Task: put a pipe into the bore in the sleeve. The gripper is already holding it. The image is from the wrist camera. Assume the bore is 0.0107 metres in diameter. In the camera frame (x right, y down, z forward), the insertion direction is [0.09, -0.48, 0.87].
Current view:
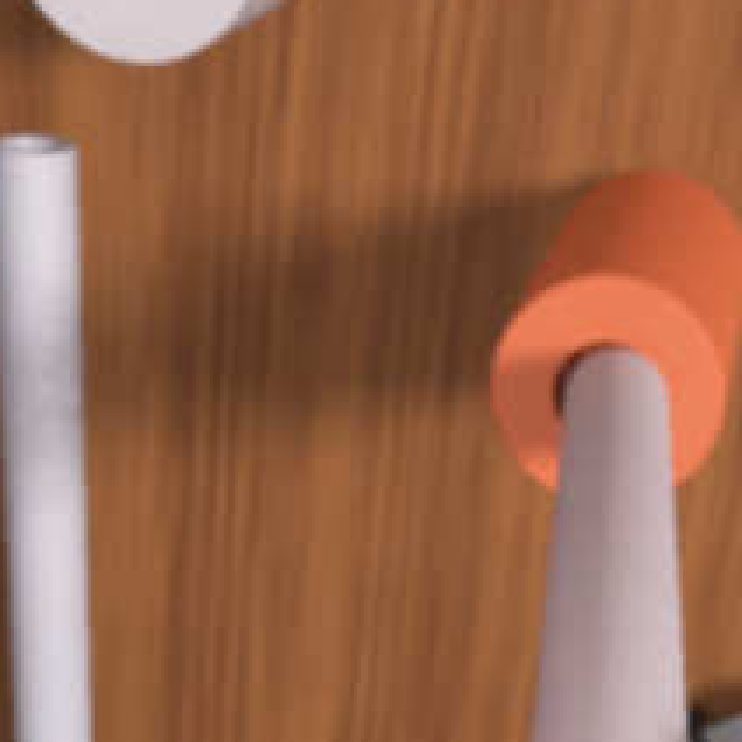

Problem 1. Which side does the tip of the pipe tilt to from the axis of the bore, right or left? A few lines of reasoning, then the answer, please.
Tip at (616, 400)
50 mm back along its center line: (612, 573)
If it were straight, that would be at (555, 586)
The difference has a component of 50.1 px right
At about 12.96 px/mm, that's 50.1 / 12.96 = 3.9 mm
Its back end leans asin(3.9 / 50) = 4° that way, so its tip points left
So: left

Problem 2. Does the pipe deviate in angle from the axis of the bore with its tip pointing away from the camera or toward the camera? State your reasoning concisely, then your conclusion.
If it were straight, the pipe would be seen about 17° from end-on
It's seen about 15° from end-on
Its back end leans 17 - 15 = 2° toward the camera, so its tip points away from the camera
So: away

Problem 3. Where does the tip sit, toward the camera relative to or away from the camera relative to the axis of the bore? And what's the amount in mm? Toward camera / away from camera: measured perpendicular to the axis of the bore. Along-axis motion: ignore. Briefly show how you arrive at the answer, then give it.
Tip at (616, 400), bore at (605, 395)
Gap along the axis ≈ 2.3 mm
Pushed straight in, it lands at (618, 393)
Its miss has a component of 5.4 px toward the camera
Scale that way ≈ 9.9 px/mm
Offset = 5.4 / 9.9 = 0.5 mm
So: toward, 0.5 mm
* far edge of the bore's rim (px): (589, 444)
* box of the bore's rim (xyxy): [552, 342, 659, 447]
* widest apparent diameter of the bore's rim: 108 px
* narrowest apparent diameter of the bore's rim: 104 px
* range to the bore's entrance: 21.8 cm
